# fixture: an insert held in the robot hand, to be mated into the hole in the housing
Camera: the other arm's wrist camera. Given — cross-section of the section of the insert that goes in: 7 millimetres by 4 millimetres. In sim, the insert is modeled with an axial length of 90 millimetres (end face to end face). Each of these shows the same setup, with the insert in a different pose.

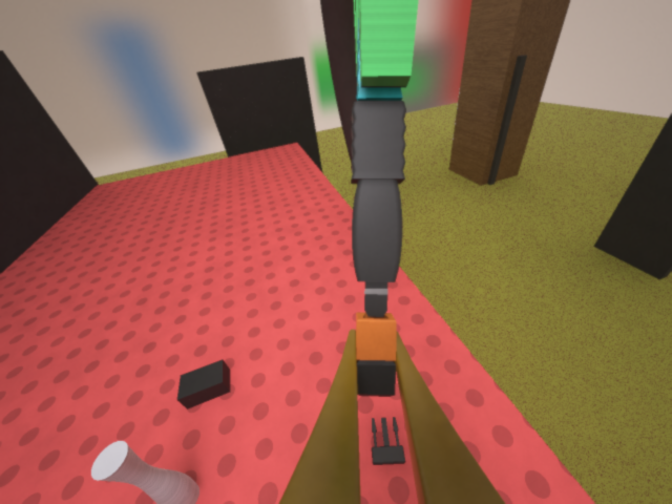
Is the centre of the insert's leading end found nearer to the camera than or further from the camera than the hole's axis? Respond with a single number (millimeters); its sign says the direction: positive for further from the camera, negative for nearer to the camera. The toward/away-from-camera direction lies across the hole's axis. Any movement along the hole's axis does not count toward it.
0.0
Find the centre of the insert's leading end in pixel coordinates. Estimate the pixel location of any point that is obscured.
[375, 315]

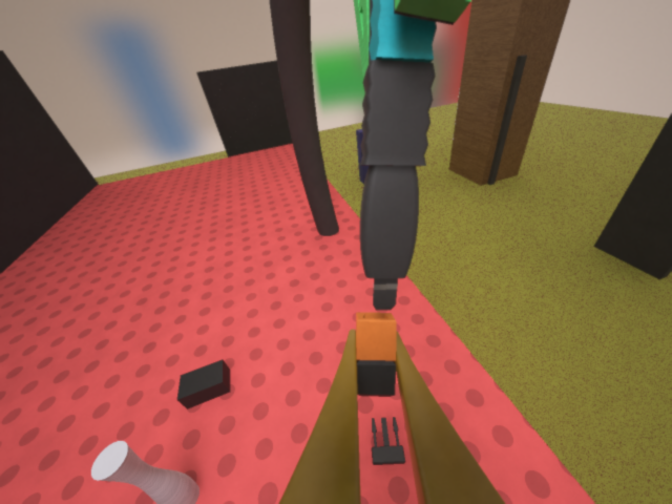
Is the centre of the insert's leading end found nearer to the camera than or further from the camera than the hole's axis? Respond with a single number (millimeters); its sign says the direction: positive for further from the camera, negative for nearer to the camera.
-1.6
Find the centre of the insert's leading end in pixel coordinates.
[382, 308]

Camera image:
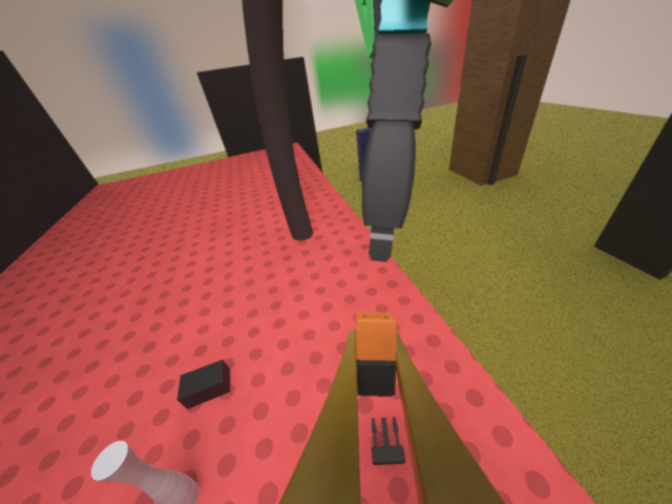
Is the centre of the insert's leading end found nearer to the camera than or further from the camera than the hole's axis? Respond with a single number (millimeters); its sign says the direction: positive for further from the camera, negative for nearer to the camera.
3.0
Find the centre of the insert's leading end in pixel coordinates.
[379, 260]

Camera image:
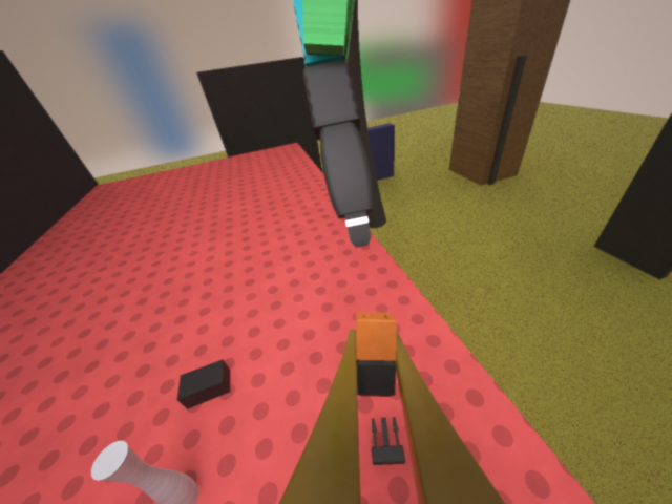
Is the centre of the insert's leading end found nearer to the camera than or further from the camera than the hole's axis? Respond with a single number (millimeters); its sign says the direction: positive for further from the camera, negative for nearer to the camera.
4.6
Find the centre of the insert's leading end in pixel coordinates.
[361, 246]

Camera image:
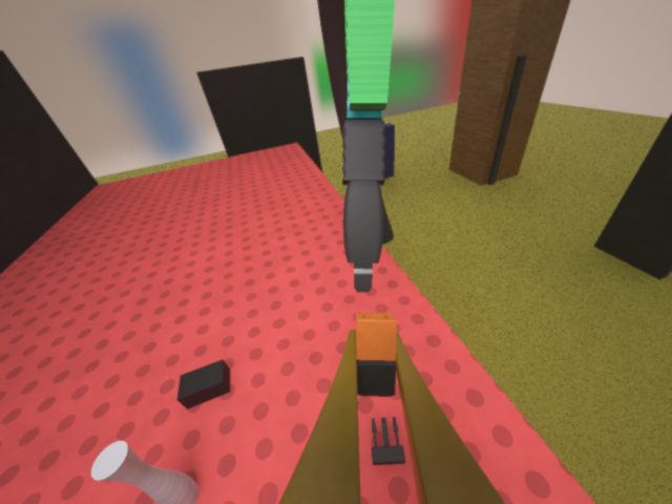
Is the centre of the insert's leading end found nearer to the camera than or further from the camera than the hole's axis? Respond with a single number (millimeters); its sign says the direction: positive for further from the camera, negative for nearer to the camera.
17.8
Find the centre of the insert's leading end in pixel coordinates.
[362, 291]

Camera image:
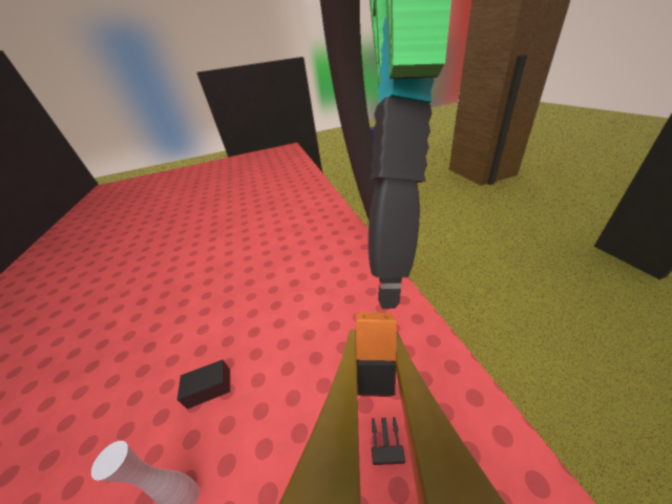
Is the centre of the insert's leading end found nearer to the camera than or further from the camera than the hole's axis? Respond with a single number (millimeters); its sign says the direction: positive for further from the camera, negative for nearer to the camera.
6.6
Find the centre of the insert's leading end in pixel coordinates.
[387, 307]

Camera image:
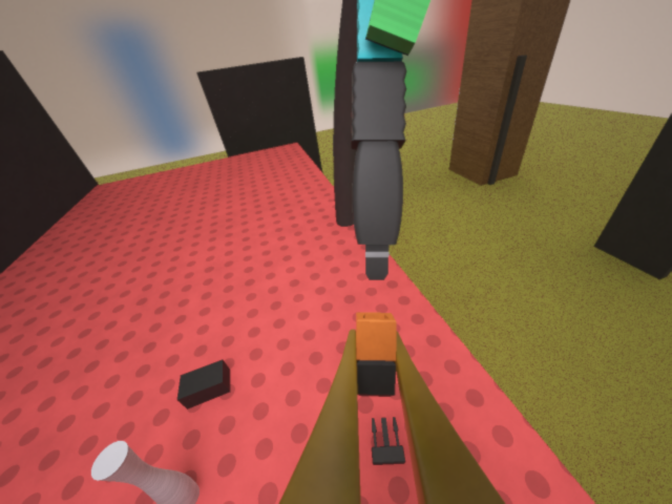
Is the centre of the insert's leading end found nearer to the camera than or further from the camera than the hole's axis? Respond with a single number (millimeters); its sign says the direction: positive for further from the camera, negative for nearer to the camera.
0.2
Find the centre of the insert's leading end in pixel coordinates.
[376, 279]

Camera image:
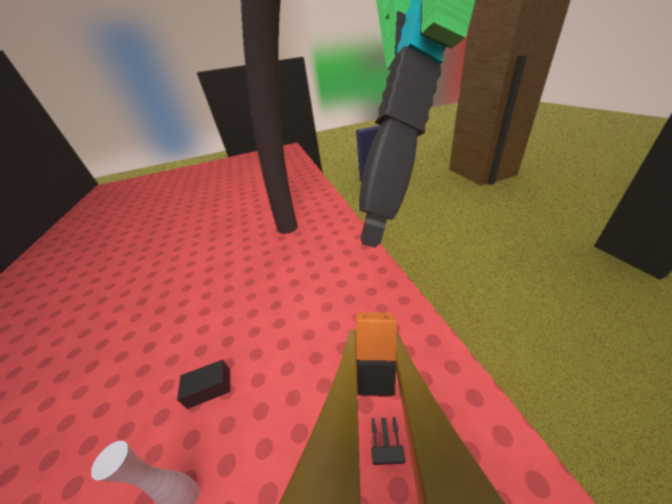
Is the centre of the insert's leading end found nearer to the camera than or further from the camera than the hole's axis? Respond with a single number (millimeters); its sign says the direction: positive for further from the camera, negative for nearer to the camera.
8.5
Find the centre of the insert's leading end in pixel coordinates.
[367, 246]
